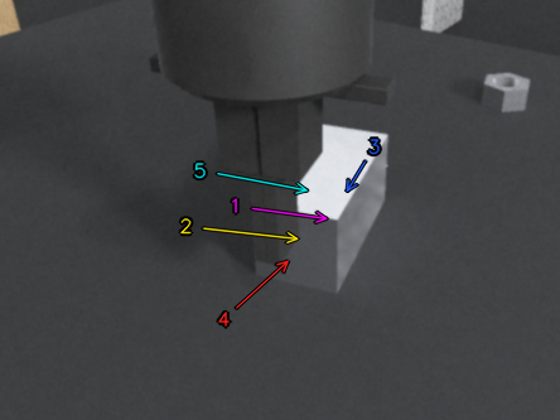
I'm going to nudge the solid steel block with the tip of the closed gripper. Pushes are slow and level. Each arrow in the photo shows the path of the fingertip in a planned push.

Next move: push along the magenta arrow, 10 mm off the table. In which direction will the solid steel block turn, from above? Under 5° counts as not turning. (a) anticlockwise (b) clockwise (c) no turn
c
